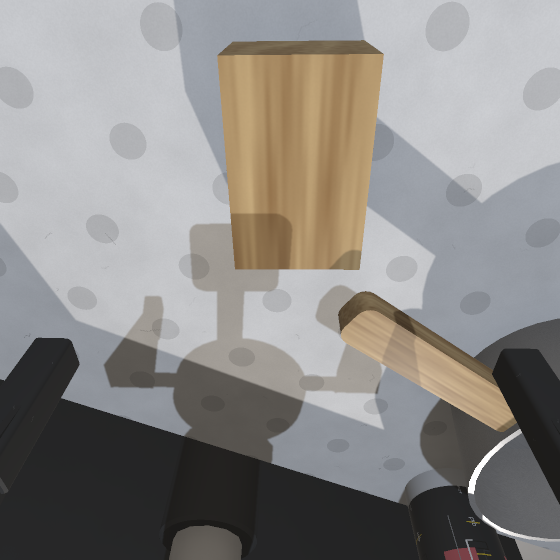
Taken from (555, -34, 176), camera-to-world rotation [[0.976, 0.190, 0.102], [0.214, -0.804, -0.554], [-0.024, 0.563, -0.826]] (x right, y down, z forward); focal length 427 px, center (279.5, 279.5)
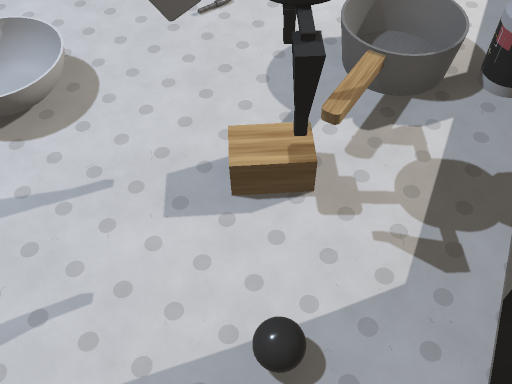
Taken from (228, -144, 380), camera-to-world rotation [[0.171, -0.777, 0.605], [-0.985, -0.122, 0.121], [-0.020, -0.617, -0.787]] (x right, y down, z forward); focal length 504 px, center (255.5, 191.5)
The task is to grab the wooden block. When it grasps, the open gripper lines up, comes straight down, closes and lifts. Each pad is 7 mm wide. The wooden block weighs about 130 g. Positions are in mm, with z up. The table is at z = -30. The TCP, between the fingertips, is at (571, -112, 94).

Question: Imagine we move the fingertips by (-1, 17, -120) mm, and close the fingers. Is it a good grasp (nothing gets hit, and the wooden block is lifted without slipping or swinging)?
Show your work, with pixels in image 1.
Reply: Open fingertips: (177, 147) and (410, 151)
Their height above the table: 4 mm
Way in: clear.
The fingers overlap it by 42 mm from their tips.
Width at the pads: 54 mm
Once gripped, the pads press on it head-on.
Weight: about 130 g
Center of mass: (297, 158), 2 mm horizontally from the middle of where it's gripped
The pads can hold that.
Answer: Yes
